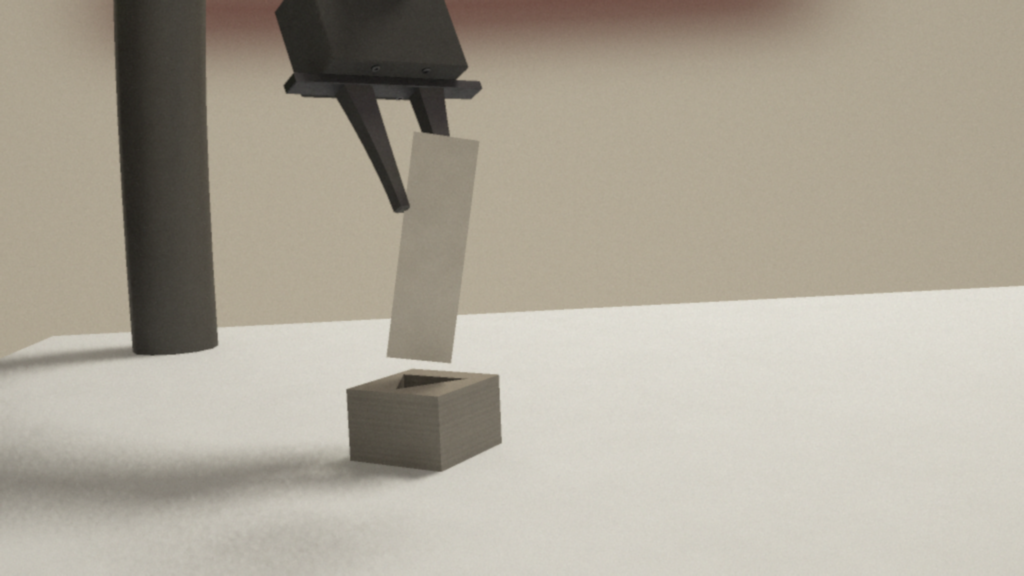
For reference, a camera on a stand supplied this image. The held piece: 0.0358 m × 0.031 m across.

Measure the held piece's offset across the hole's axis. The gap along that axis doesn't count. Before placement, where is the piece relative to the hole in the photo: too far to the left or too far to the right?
It's too far to the left.
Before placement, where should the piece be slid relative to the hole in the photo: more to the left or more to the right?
It should be slid more to the right.
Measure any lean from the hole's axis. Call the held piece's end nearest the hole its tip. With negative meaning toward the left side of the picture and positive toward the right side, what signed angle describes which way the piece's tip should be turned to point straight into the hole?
+10°
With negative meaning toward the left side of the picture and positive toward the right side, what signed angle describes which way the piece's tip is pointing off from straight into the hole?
-10°
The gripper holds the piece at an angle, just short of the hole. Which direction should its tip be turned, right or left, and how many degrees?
Right, 10 degrees
